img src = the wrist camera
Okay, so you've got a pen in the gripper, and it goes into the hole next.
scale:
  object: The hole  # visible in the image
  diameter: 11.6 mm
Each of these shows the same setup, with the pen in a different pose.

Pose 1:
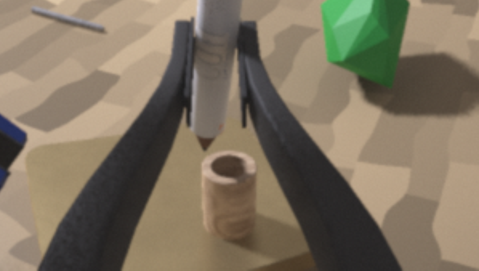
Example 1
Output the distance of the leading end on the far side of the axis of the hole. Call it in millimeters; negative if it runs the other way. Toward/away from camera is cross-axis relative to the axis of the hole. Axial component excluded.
3.8
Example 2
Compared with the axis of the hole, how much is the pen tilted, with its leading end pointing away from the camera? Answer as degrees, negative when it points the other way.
16
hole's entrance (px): (229, 166)
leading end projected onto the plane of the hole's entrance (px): (204, 158)

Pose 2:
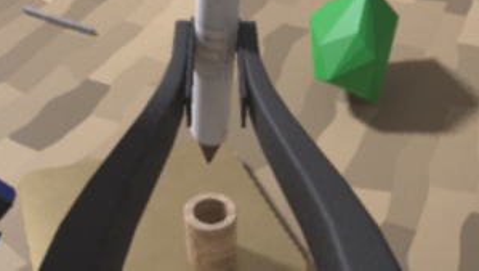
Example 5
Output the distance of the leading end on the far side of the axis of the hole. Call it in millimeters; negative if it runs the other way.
2.6
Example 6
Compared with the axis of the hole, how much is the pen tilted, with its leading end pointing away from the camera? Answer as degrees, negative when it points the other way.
4
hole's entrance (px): (210, 211)
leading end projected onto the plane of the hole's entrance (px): (210, 205)

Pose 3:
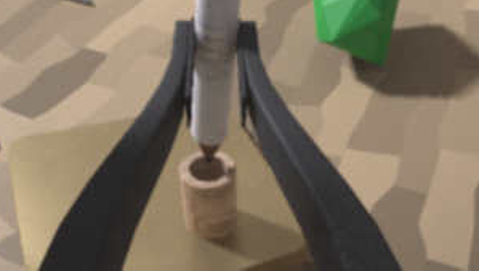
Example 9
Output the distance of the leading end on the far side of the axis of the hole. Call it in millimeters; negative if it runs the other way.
2.5
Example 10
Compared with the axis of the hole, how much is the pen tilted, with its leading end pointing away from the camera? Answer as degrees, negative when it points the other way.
4
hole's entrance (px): (207, 168)
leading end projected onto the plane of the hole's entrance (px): (208, 162)

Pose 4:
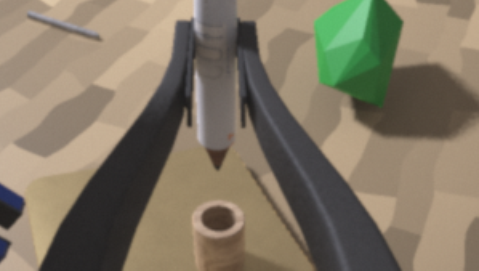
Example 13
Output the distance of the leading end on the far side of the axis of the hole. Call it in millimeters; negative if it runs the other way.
0.0
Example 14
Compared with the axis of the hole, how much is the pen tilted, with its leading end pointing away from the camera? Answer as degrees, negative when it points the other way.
0
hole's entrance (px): (218, 218)
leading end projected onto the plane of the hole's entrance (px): (218, 218)

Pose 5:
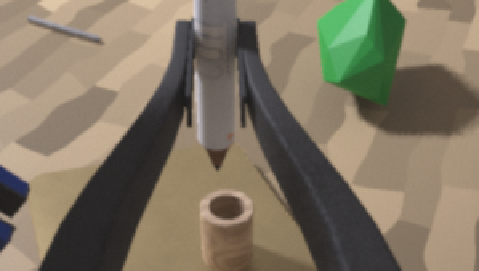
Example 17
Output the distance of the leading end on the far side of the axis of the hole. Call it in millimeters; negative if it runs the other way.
-0.9
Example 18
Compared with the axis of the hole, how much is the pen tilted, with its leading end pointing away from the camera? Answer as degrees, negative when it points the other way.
3
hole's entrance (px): (227, 206)
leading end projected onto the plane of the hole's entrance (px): (218, 208)

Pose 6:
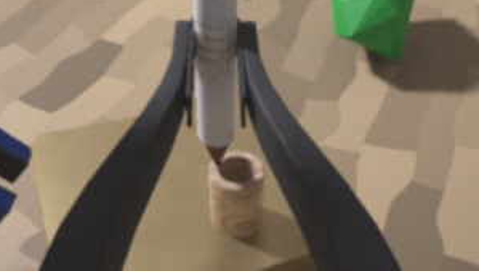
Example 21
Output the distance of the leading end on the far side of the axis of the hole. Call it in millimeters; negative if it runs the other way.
-0.4
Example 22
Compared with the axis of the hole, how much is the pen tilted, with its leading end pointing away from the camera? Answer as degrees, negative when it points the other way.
0
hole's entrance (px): (237, 169)
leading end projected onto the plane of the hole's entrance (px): (217, 170)

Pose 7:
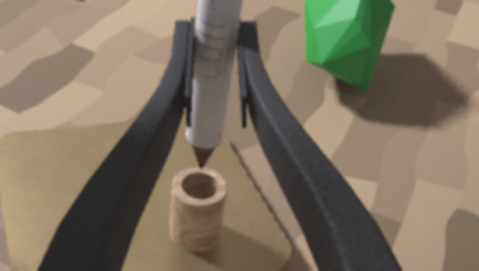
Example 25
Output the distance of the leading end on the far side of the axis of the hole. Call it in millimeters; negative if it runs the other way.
0.1
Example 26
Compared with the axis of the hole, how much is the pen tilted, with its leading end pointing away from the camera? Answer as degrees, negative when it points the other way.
0
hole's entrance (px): (200, 185)
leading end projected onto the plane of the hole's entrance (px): (199, 185)

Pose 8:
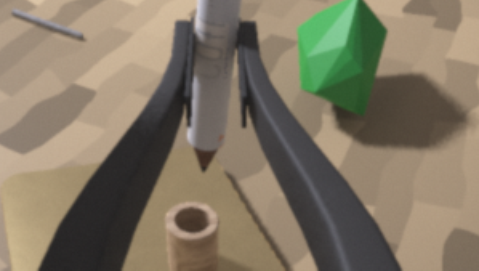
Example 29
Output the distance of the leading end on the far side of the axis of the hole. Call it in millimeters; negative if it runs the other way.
0.2
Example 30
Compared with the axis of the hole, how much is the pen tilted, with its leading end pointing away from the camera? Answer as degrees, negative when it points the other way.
0
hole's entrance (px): (192, 219)
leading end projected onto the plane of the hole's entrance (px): (203, 219)
